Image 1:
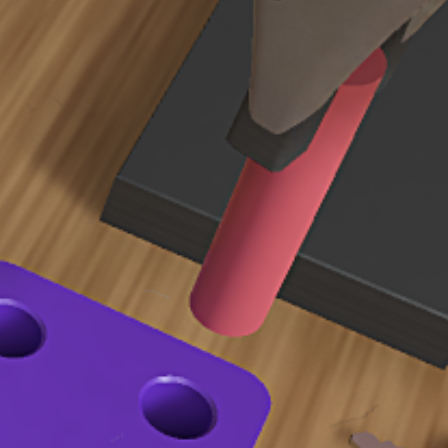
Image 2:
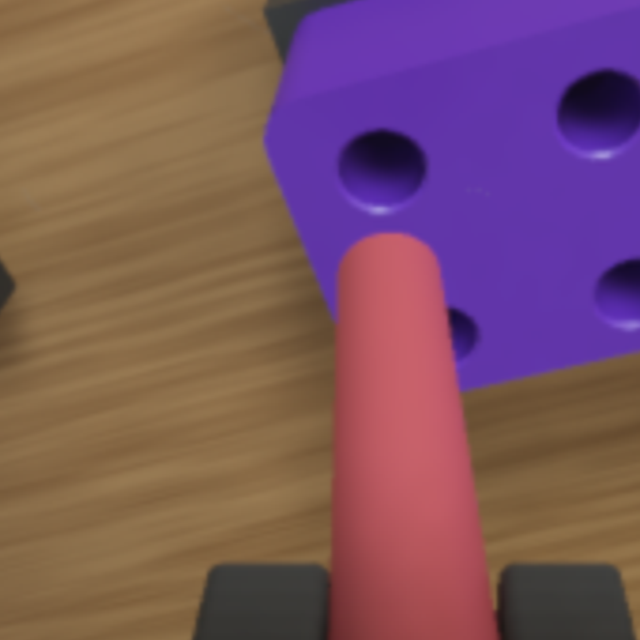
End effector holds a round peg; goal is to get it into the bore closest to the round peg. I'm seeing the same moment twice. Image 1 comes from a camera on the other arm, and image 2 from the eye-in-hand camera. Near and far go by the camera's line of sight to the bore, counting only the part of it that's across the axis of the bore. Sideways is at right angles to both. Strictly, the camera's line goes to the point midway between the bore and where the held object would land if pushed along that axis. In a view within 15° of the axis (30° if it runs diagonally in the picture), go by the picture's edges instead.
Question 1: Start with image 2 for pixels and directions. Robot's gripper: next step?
Swing the round peg's rear end 2.3° to the left, pivoting on its leading end. Move the round peg 0.001 m to the left. Then guide it straight in.

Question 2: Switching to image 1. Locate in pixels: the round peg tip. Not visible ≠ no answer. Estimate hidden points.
(226, 307)

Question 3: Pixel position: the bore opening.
(177, 407)

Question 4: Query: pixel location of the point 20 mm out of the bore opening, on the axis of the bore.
(213, 335)

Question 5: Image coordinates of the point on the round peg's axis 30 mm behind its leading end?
(284, 178)

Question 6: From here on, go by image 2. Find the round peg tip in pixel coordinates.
(388, 276)

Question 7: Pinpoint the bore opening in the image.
(381, 171)

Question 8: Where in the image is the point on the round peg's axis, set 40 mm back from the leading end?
(407, 557)

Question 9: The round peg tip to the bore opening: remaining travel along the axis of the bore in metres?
0.028 m

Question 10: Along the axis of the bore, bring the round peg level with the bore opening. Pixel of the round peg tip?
(389, 170)

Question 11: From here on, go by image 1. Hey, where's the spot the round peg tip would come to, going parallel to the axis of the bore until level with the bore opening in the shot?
(175, 411)

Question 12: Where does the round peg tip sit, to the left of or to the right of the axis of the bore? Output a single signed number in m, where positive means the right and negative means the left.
0.000
